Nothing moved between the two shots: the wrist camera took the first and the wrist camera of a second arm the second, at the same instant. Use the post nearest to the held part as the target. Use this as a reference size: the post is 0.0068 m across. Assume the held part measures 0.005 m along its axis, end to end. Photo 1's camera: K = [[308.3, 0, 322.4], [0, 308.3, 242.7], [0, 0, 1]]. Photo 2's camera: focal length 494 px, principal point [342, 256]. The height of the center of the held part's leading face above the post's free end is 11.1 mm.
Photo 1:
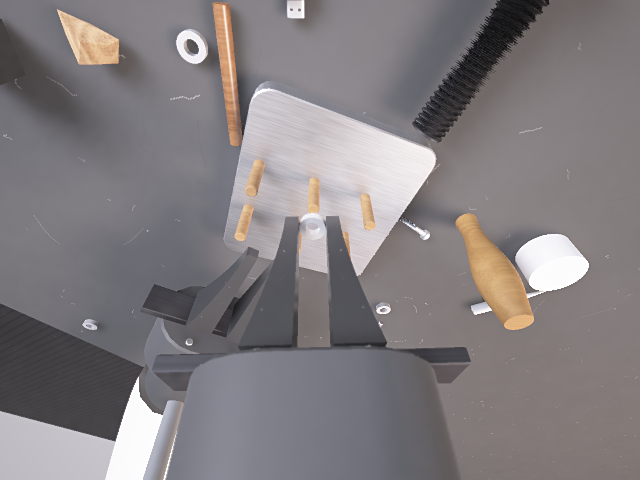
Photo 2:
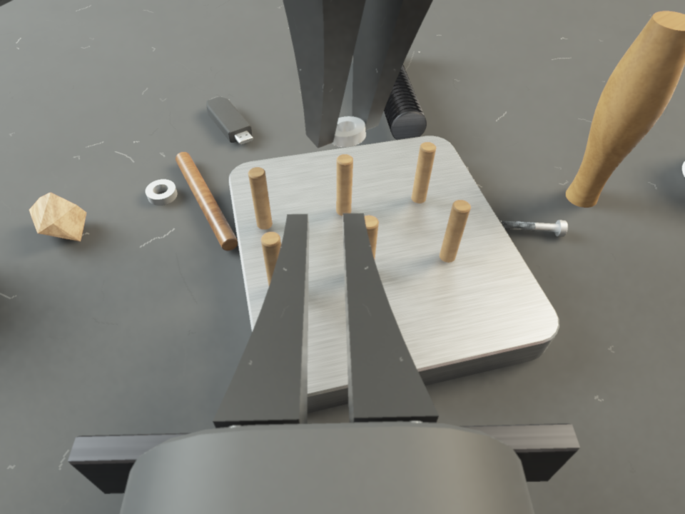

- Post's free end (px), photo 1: [313, 210]
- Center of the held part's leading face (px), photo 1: [312, 224]
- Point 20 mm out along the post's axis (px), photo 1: [312, 233]
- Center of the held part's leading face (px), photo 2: [347, 137]
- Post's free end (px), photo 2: [345, 158]
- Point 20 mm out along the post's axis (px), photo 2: [346, 115]
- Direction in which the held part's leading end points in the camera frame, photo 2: [0.09, 0.69, 0.71]
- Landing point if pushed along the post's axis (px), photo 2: [346, 160]
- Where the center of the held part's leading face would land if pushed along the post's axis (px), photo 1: [313, 211]

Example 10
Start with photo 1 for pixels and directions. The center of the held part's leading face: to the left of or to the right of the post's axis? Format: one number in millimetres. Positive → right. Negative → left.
0.1

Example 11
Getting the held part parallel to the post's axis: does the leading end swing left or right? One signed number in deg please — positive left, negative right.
2.9

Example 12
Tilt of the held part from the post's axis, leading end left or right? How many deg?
2.9° right

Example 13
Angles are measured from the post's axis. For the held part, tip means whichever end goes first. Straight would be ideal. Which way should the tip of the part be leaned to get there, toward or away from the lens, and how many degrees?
Toward the lens, 7.3°

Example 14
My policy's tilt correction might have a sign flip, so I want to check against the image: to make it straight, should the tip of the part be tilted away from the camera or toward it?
The tip should be tilted toward the camera.

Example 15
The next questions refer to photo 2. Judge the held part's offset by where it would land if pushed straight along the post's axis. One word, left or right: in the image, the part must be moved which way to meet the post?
left
